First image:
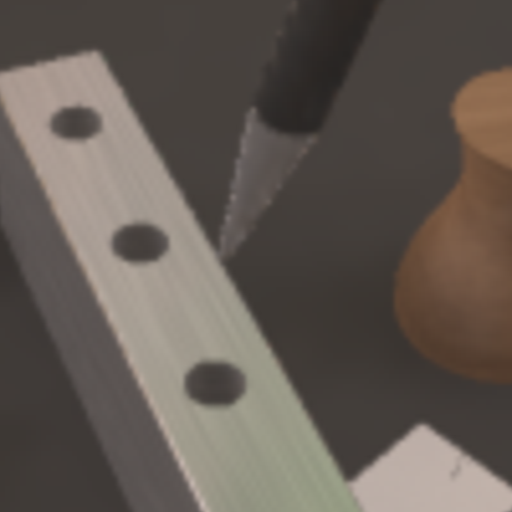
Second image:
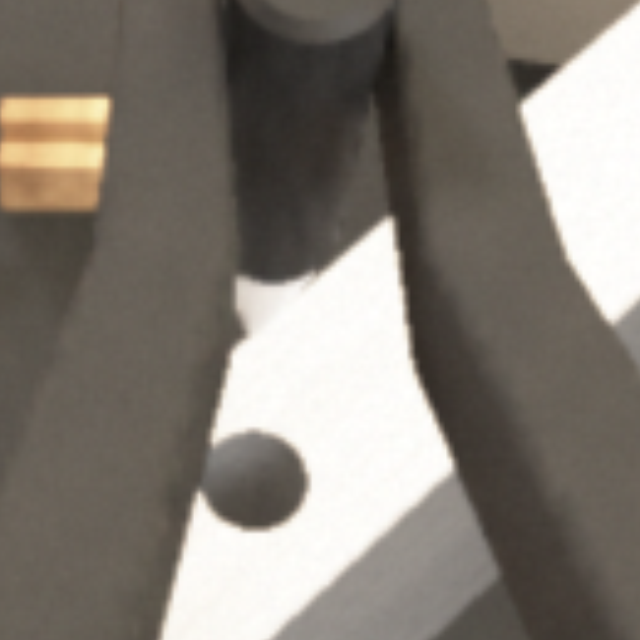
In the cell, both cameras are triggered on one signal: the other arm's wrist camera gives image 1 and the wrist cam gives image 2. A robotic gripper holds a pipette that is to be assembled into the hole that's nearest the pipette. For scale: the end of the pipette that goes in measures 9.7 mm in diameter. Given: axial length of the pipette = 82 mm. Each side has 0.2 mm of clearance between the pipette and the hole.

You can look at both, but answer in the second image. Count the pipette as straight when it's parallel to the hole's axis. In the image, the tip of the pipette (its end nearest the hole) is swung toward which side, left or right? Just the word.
left
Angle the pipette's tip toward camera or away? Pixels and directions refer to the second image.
toward
